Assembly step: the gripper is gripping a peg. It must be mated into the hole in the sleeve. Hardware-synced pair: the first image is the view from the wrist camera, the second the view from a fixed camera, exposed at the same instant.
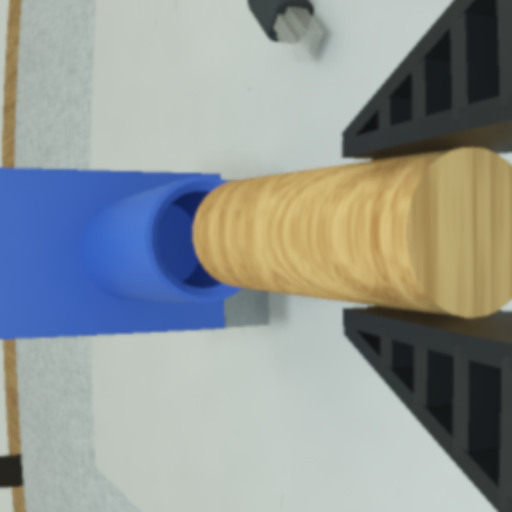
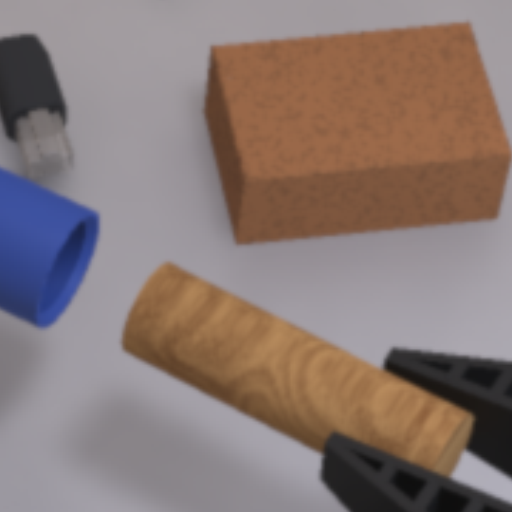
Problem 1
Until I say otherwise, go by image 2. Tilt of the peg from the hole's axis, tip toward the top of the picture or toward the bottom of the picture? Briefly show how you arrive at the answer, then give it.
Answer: Tip at [148, 307]
50 mm back along its center line: [341, 406]
If it were straight, that would be at [347, 401]
The difference has a component of 7.0 px toward the bottom of the picture
At about 4.53 px/mm, that's 7.0 / 4.53 = 1.5 mm
Its rear end leans asin(1.5 / 50) = 2° that way, so its tip points toward the top of the picture
=> Up
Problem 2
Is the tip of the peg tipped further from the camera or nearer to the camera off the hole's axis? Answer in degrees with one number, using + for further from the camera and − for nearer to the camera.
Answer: 3
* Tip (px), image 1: [243, 233]
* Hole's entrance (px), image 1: [206, 238]
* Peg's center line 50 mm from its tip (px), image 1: [370, 232]
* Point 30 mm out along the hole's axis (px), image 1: [264, 230]
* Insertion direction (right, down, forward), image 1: [-0.53, 0.07, 0.85]
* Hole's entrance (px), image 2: [68, 270]
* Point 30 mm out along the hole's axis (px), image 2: [184, 324]
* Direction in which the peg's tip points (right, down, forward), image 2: [-0.83, -0.41, 0.38]
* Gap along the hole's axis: 20.7 mm
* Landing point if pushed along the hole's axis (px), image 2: [68, 269]
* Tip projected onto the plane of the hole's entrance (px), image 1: [205, 238]
